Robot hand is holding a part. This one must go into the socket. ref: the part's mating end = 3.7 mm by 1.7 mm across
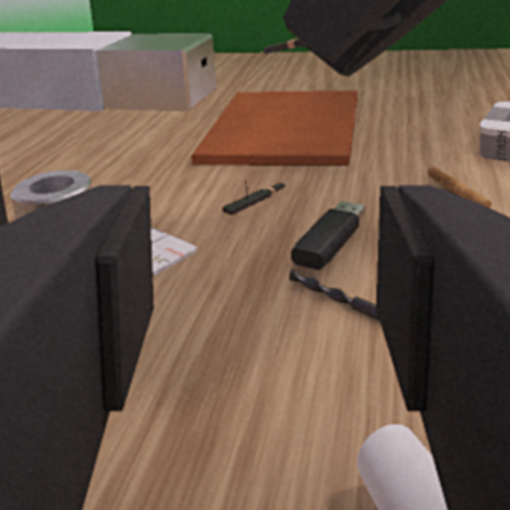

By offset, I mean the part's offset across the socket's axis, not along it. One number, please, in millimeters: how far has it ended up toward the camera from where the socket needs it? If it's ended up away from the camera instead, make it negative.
-3 mm

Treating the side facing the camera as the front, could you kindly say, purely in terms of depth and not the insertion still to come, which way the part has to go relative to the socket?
Toward the front

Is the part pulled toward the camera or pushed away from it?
pushed

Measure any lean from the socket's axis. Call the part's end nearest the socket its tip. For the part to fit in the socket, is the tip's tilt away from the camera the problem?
Yes

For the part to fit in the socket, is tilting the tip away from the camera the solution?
No

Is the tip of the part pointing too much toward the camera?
No

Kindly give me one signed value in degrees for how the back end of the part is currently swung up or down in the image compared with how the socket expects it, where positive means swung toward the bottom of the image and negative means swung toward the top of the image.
-12°

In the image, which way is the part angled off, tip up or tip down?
Tip down

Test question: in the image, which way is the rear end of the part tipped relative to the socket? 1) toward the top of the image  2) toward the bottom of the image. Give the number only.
1

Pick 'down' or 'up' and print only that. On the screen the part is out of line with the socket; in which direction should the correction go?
down
